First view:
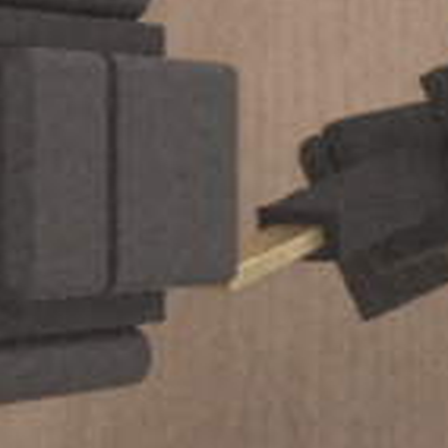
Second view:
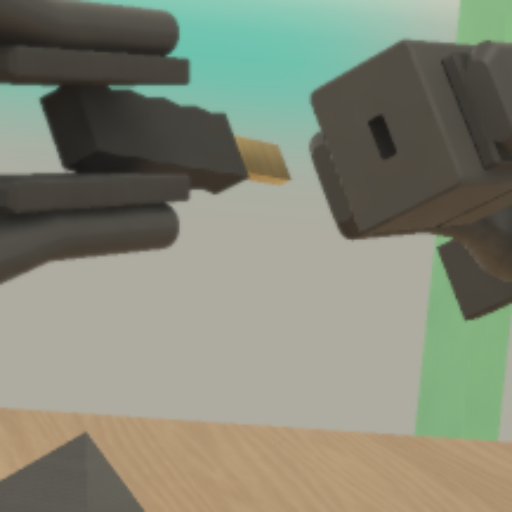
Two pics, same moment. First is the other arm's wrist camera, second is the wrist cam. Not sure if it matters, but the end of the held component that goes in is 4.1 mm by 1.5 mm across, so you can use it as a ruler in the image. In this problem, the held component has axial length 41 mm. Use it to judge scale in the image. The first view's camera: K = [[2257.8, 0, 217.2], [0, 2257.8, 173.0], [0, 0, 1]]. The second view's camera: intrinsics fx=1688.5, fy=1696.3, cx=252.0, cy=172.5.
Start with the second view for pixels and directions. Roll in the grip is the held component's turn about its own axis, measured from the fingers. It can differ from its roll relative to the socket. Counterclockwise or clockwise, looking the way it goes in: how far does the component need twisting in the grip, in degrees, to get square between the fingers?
clockwise, 25.2 degrees
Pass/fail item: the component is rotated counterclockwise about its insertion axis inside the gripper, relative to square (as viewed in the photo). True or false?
True
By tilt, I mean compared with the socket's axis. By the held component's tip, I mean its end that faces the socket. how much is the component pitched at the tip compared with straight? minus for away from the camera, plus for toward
-10.8°
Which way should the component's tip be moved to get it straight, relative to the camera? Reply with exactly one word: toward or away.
toward
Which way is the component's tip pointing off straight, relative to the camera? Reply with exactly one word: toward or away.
away
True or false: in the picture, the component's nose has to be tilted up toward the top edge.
True
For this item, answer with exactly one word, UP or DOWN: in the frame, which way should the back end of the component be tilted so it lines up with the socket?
DOWN
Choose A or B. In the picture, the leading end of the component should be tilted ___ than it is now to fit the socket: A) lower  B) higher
B
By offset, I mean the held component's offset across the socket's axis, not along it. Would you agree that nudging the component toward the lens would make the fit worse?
No
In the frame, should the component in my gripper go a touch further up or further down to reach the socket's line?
up
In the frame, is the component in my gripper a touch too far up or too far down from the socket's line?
down
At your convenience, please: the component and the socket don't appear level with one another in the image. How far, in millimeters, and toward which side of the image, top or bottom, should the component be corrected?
Toward the top, 2.7 mm
